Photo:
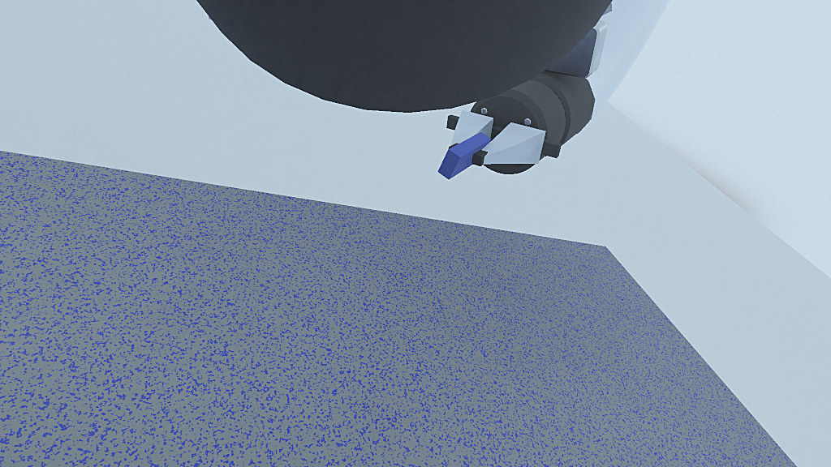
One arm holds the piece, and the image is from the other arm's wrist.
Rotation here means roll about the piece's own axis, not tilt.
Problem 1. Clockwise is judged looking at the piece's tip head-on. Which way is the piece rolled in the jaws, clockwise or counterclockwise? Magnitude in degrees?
18° clockwise
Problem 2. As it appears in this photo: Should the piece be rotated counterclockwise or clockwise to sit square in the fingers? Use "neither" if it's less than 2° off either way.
Counterclockwise
